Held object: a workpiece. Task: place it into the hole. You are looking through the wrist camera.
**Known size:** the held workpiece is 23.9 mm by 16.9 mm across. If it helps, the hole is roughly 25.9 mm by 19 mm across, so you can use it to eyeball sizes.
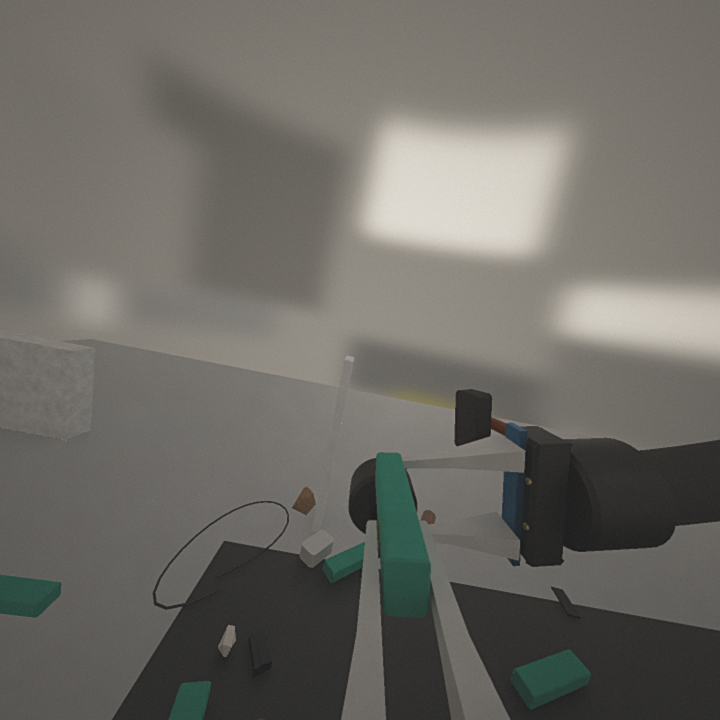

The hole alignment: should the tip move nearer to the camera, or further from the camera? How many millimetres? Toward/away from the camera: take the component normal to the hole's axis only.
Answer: 29 mm further
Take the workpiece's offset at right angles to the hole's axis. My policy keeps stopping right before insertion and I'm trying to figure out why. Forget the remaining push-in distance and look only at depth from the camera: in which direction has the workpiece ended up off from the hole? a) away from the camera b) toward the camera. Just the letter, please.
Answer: b
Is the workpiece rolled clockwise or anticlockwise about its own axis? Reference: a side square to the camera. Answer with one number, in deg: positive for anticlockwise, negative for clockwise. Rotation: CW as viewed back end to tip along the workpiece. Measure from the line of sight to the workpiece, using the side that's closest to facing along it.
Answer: -10
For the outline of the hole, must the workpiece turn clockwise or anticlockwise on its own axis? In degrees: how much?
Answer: 2° anticlockwise
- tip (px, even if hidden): (388, 468)
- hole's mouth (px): (384, 509)
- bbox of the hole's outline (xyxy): [370, 491, 398, 526]
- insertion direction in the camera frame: [0.02, -0.12, 0.99]
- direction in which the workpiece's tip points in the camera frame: [0.02, -0.12, 0.99]
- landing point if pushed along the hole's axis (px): (388, 468)
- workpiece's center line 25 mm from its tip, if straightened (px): (391, 490)
